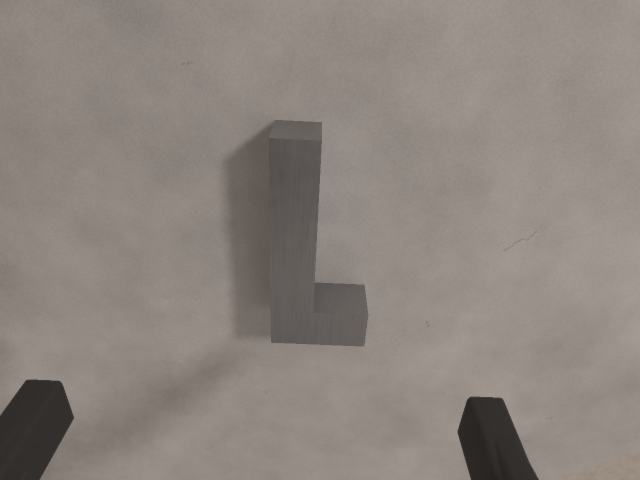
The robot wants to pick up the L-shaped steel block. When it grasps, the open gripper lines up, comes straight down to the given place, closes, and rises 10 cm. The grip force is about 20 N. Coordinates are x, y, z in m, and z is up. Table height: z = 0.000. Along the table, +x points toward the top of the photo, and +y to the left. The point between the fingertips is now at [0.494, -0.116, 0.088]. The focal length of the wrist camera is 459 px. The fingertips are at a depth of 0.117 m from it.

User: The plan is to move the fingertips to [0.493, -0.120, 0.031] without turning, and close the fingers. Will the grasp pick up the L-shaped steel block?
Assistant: No

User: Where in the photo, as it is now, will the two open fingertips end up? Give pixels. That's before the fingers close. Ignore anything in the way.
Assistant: [157, 273] and [432, 284]

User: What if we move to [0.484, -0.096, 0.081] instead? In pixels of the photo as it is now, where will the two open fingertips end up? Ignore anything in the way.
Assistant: [22, 402] and [380, 416]

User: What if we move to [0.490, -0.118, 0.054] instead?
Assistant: [131, 320] and [440, 333]
